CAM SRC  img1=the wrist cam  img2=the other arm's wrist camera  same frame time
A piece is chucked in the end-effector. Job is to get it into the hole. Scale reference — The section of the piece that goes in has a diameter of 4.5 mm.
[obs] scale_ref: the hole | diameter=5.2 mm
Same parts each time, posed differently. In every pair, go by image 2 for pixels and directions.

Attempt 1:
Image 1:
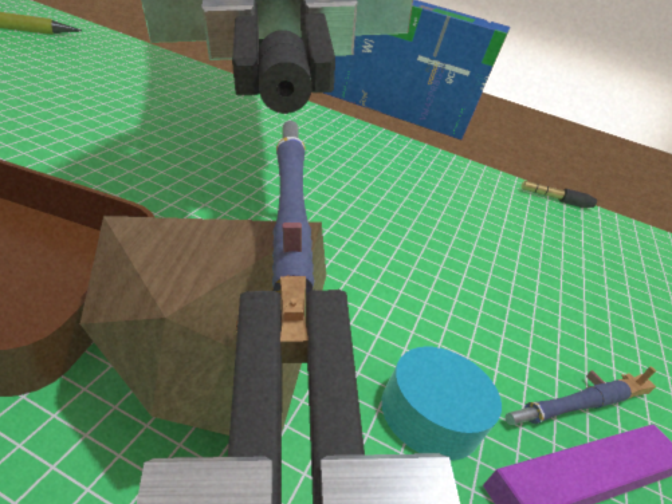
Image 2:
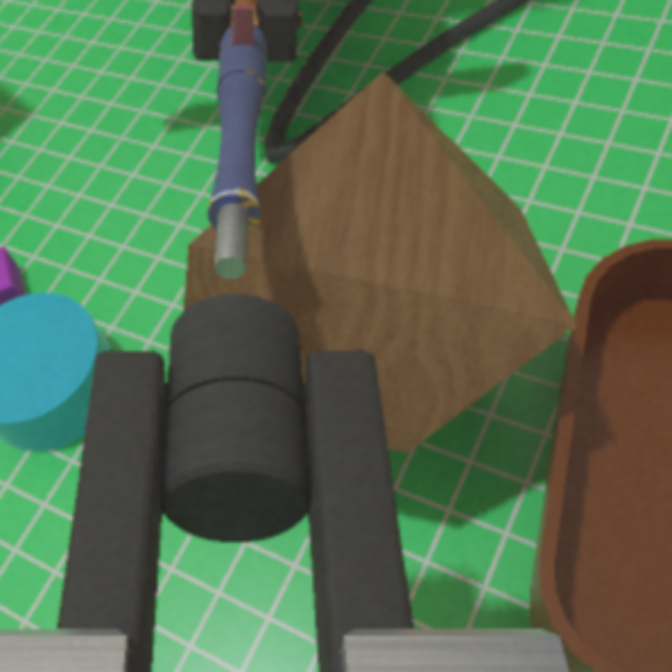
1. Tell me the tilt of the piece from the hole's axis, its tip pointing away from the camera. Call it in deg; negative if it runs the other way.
0
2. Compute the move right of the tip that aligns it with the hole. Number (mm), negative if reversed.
1
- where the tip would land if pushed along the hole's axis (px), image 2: [230, 357]
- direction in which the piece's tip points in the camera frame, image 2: [-0.04, 0.76, -0.65]

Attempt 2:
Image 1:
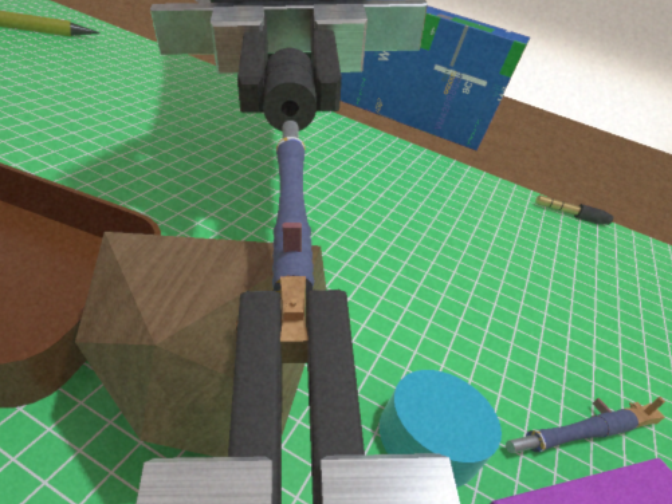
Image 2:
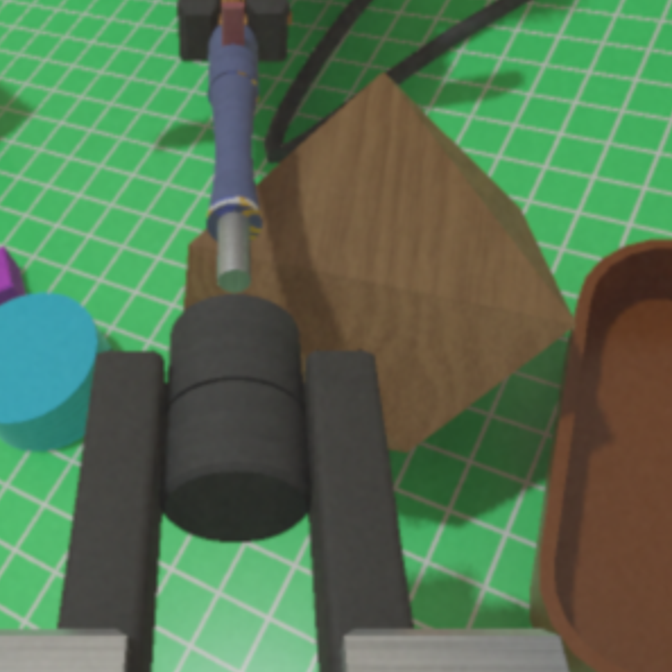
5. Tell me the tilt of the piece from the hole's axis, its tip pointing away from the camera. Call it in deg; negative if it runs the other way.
0
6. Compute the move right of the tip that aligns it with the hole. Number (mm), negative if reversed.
0
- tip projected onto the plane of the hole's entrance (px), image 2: [234, 340]
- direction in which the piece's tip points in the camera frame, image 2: [0.00, 0.76, -0.64]

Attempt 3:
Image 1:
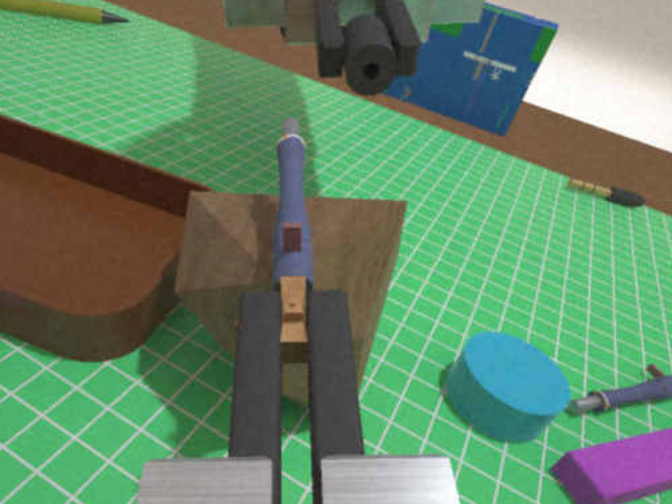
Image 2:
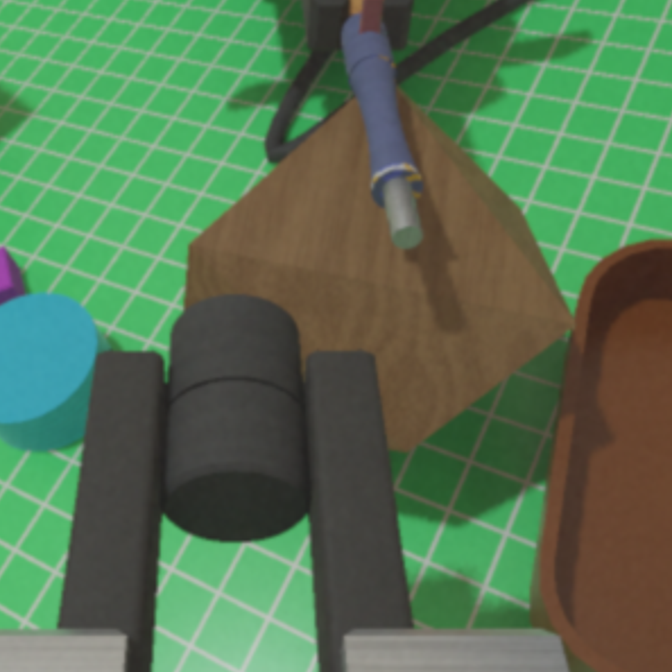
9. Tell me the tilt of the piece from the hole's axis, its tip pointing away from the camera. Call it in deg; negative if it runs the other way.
-1
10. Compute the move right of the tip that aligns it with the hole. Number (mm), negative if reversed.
-24
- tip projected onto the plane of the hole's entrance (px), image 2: [433, 359]
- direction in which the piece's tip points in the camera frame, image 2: [0.00, 0.75, -0.66]

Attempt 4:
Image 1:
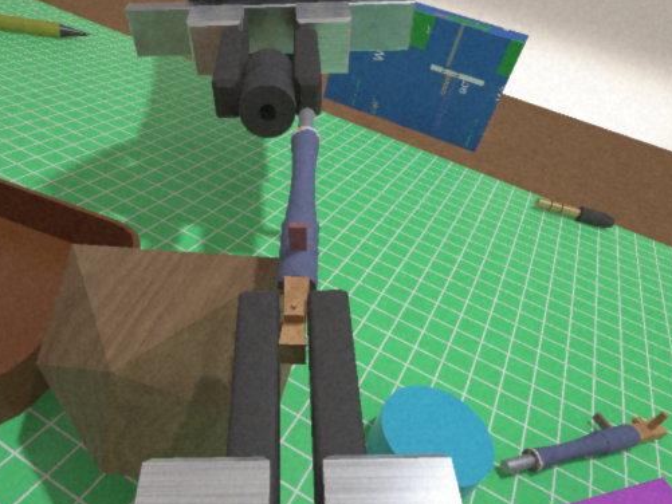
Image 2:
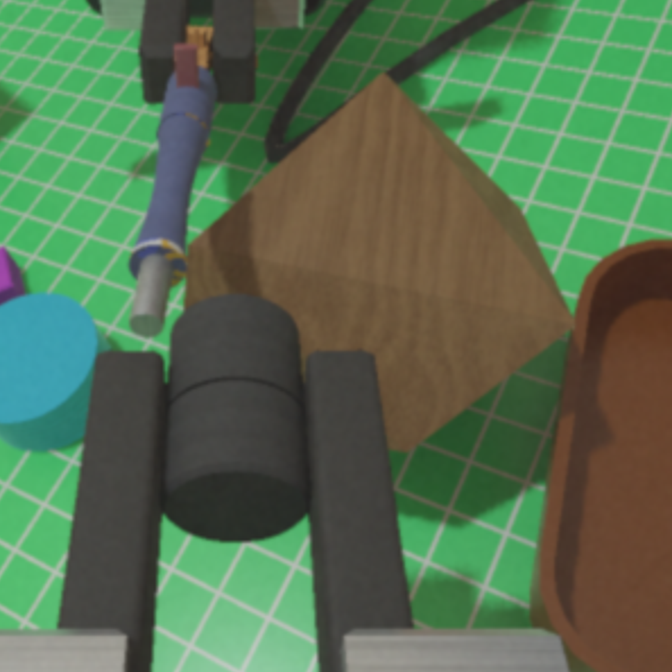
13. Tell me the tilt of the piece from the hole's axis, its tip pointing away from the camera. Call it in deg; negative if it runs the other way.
-3
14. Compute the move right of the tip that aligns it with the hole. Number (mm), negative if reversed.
11
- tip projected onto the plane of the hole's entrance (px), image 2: [144, 339]
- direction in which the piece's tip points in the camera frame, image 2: [-0.06, 0.72, -0.69]

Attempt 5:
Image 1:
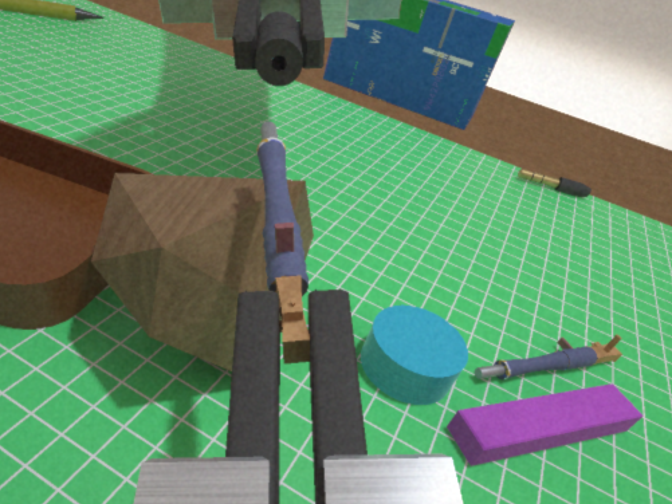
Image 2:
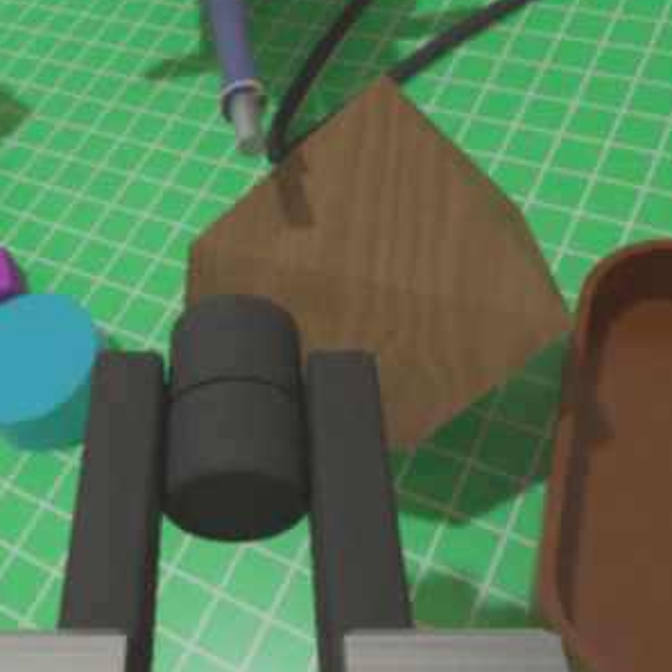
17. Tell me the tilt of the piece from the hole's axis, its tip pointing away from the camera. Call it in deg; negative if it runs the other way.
0
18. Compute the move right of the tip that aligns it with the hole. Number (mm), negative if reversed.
-3
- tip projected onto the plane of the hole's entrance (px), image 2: [257, 341]
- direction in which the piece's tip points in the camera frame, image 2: [0.09, 0.76, -0.64]
